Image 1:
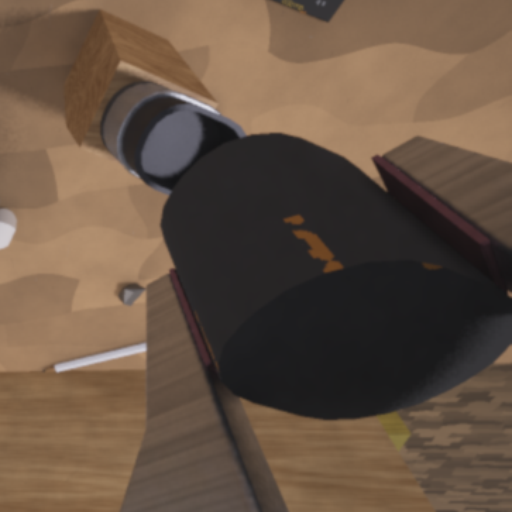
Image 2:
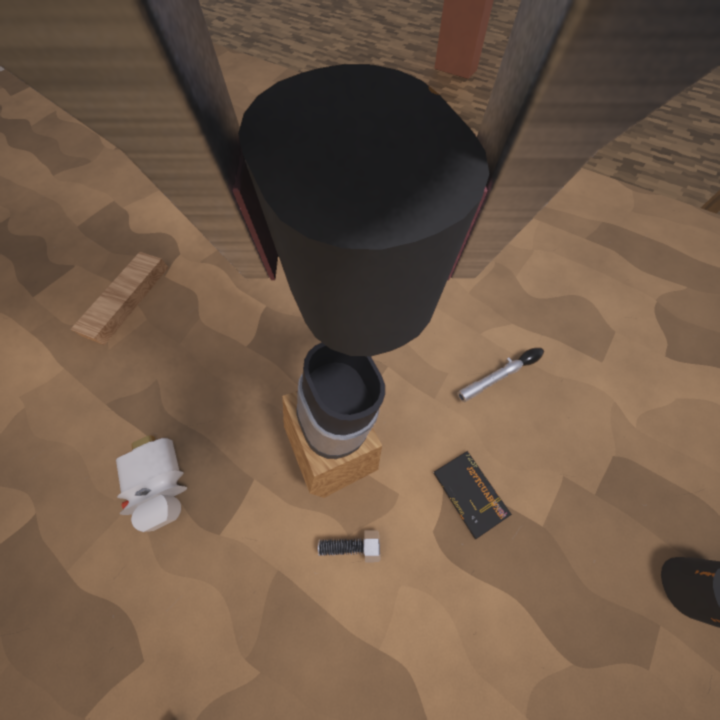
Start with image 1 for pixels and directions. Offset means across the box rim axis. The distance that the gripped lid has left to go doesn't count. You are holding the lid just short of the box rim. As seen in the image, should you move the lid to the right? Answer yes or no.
Yes
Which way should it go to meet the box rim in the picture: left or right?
Right
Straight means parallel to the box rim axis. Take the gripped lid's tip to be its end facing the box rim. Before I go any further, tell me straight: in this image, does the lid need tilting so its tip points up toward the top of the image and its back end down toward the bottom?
No
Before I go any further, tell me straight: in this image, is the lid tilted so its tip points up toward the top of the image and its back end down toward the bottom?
Yes
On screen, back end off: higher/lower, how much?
Lower, 14°
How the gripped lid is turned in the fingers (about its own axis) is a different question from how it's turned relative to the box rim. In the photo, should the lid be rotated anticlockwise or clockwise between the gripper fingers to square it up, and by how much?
It should be rotated 25° clockwise between the fingers.
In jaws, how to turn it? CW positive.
+25°
